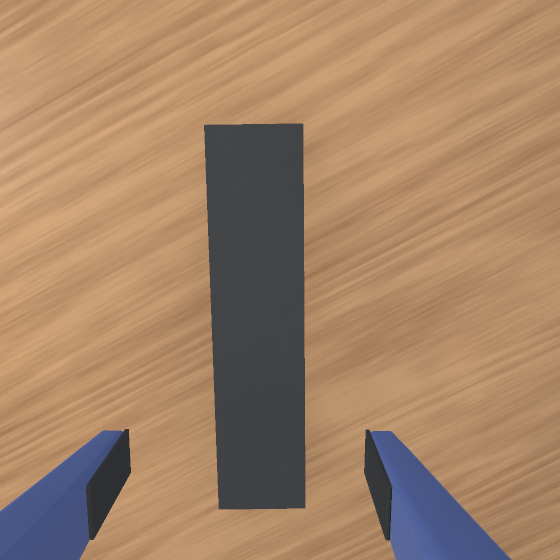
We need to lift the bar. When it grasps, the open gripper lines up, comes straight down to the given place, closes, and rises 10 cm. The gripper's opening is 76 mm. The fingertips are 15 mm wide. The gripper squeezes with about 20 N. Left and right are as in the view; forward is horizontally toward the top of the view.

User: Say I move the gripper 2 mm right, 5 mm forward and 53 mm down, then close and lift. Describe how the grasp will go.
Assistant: It's held firmly, and lifts cleanly.

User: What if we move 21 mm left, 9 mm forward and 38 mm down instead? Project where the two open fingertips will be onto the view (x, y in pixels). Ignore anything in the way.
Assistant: [105, 380] and [295, 380]

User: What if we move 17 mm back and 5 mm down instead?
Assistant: [137, 487] and [360, 487]

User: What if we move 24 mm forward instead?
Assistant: [126, 379] and [366, 379]

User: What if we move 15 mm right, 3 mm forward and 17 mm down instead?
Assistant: [185, 417] and [396, 417]

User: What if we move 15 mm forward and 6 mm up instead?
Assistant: [121, 416] and [369, 416]

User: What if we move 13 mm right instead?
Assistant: [169, 451] and [403, 451]

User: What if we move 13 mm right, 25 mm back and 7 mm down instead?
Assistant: [177, 507] and [396, 507]
